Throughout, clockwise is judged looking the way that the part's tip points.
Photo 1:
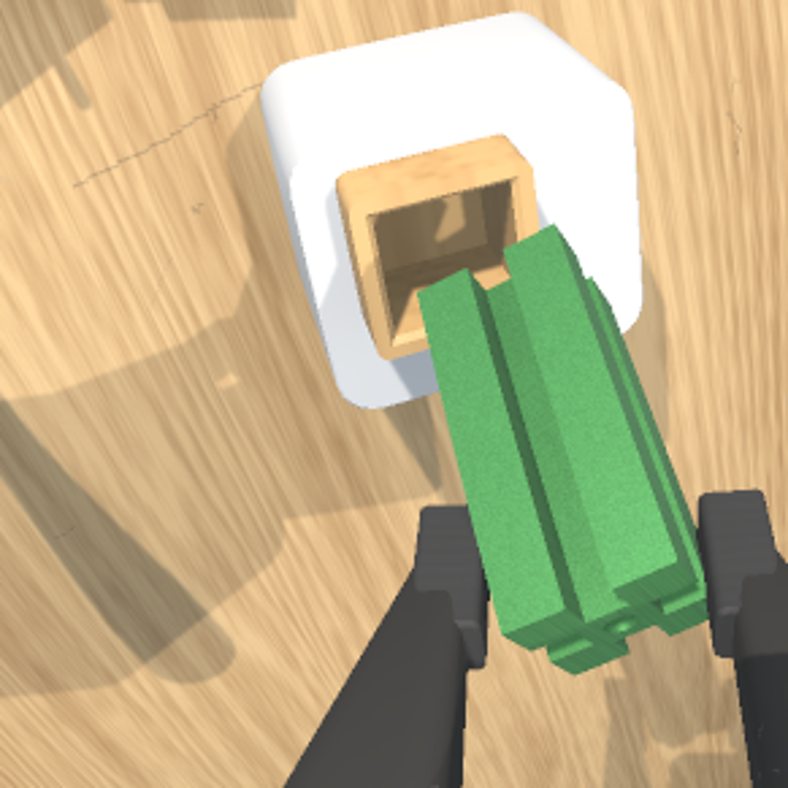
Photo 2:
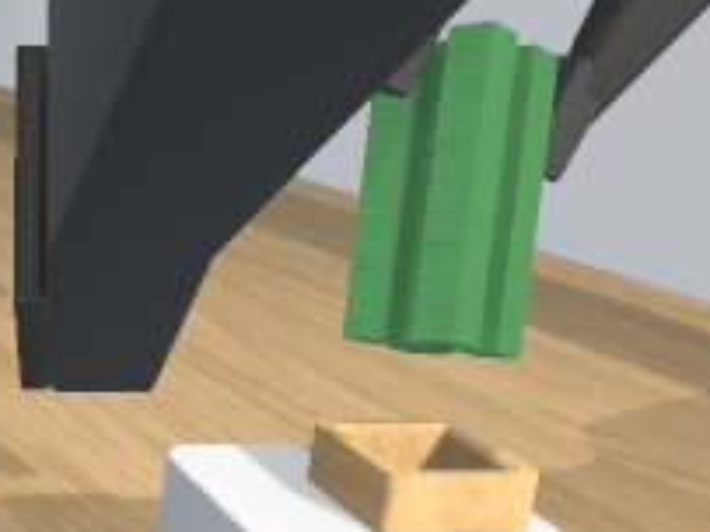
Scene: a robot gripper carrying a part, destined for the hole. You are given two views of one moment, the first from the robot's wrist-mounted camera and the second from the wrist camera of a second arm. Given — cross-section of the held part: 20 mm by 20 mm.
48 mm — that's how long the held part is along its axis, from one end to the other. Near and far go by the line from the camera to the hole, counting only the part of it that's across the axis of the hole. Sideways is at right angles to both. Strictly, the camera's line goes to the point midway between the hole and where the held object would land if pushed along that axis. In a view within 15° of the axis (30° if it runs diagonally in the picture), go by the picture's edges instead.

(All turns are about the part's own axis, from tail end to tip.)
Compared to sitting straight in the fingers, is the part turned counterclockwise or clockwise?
Counterclockwise
